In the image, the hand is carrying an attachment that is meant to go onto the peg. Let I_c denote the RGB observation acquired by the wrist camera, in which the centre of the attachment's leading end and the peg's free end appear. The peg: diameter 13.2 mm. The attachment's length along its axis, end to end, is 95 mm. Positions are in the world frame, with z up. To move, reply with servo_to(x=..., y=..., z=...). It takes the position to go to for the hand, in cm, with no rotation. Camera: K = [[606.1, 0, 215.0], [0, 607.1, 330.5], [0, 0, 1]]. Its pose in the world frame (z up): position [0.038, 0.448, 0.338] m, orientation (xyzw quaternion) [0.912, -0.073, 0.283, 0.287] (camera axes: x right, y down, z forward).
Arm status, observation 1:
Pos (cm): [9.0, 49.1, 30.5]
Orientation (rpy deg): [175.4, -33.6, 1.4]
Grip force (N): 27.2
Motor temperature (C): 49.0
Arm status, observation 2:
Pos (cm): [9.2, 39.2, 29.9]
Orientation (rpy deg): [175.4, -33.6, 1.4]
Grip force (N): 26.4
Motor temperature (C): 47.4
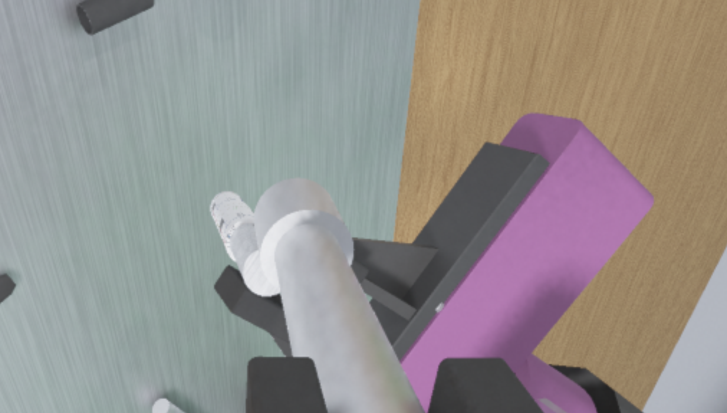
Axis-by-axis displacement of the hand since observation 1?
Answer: [0.2, -9.9, -0.6]
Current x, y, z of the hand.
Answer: [9.2, 39.2, 29.9]
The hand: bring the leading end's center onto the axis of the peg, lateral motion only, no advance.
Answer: servo_to(x=8.5, y=37.8, z=29.9)
